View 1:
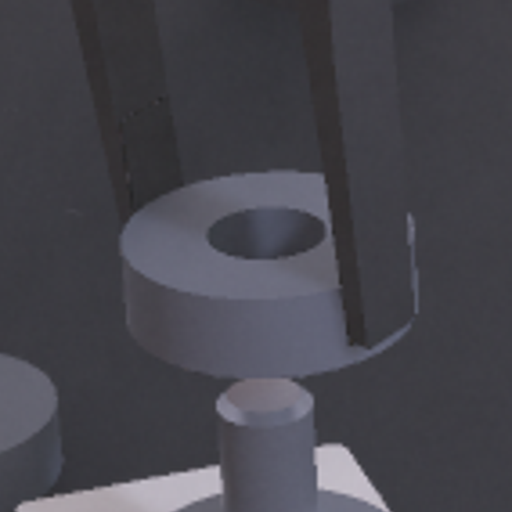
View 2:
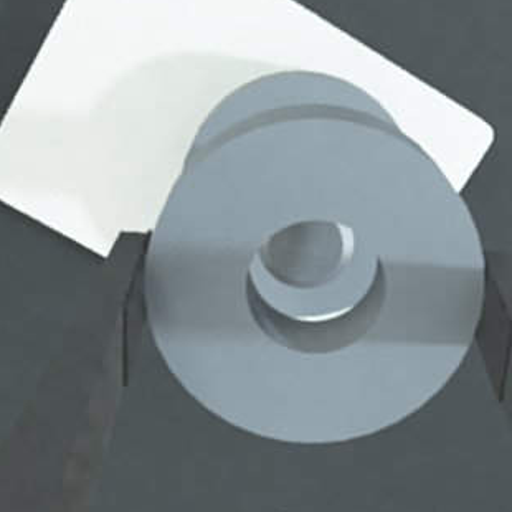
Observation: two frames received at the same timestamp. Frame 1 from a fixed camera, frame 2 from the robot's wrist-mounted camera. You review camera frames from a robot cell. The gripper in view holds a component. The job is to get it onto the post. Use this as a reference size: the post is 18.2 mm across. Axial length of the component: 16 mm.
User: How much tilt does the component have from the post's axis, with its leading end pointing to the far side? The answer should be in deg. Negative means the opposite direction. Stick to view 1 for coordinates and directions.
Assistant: 0
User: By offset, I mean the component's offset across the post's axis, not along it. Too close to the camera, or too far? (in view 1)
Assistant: Too far.
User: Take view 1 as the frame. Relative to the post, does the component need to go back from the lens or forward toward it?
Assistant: Forward toward the lens, 1.0 mm.
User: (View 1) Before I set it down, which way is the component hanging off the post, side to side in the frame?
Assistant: Right
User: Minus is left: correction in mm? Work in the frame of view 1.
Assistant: -2.1 mm
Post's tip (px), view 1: (264, 393)
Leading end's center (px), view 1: (270, 311)
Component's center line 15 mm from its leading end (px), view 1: (266, 238)
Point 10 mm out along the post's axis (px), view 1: (261, 346)
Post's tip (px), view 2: (305, 245)
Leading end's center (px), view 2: (313, 259)
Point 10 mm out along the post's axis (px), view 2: (306, 260)
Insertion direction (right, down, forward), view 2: [-0.07, -0.30, 0.95]
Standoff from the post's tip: 1.68 cm
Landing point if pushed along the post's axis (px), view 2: (310, 234)
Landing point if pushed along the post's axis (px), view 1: (275, 390)
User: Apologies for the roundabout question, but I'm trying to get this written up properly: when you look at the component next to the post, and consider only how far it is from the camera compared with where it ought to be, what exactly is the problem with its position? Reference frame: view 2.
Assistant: It's too close to the camera
